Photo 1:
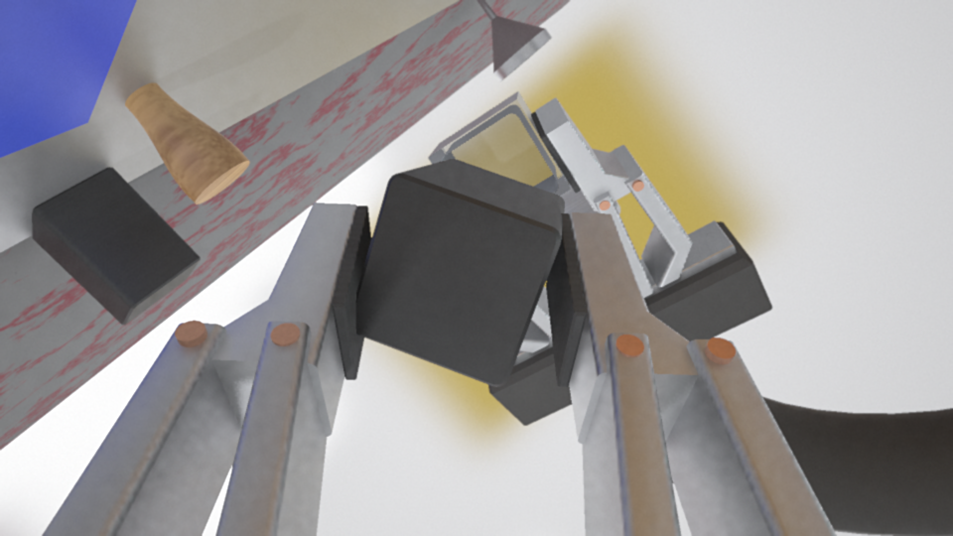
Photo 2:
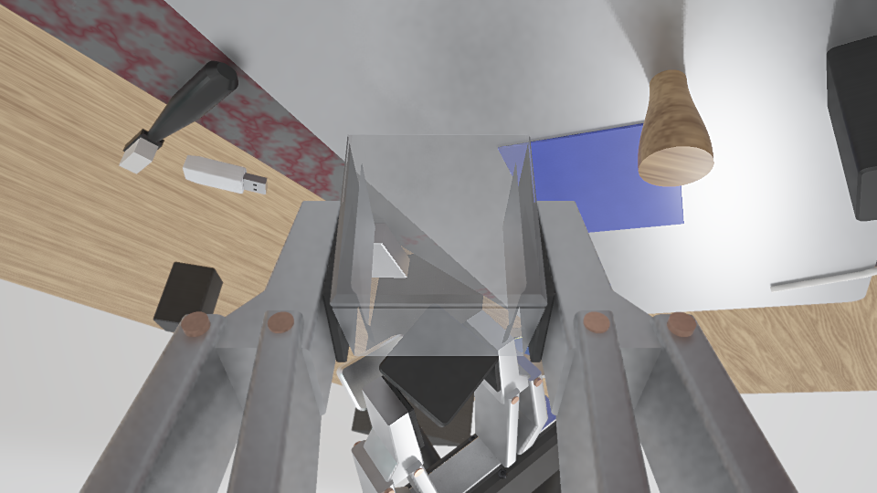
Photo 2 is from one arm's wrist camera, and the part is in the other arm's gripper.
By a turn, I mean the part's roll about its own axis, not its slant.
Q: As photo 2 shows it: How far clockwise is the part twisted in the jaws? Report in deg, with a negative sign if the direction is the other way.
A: -16
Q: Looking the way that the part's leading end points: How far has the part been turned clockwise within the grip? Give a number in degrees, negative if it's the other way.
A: 16
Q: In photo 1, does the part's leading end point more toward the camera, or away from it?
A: away
